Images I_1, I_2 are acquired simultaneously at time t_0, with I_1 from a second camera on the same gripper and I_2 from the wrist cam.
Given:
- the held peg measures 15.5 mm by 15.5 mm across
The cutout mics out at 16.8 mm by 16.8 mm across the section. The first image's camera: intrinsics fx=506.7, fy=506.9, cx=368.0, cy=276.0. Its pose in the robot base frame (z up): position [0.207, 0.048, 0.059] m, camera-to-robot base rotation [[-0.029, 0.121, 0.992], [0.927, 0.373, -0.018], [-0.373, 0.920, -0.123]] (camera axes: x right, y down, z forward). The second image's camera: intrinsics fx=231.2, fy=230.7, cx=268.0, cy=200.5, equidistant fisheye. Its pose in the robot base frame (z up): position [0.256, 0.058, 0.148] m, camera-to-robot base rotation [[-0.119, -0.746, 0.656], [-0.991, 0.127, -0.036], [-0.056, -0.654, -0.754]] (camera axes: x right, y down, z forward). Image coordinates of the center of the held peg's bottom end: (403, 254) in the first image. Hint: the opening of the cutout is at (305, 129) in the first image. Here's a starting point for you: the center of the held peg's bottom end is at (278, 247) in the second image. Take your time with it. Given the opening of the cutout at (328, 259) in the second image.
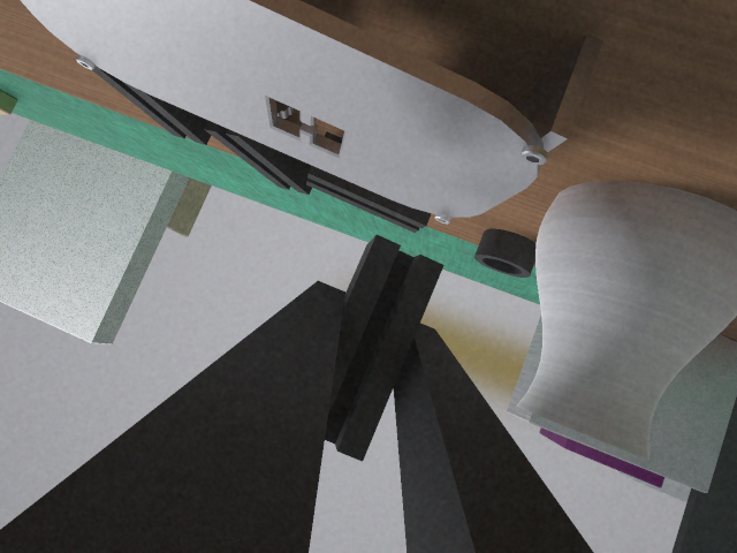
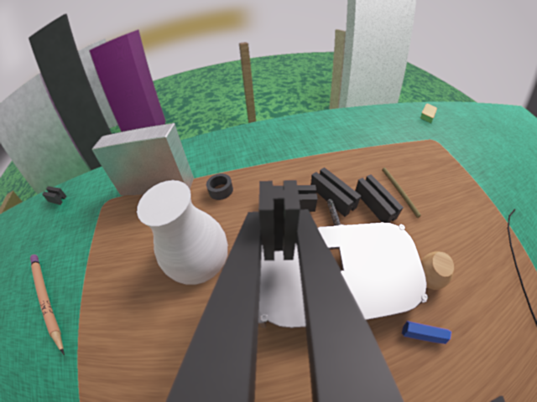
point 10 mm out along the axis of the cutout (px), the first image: (287, 170)
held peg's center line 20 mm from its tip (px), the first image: (367, 337)
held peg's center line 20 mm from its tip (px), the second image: (278, 227)
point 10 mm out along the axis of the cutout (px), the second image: (331, 251)
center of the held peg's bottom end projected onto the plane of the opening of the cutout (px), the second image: (279, 261)
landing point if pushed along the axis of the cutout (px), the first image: (430, 185)
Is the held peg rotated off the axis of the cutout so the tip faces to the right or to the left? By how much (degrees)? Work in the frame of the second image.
1 deg left
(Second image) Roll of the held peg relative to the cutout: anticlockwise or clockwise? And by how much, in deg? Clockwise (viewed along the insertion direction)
0 deg
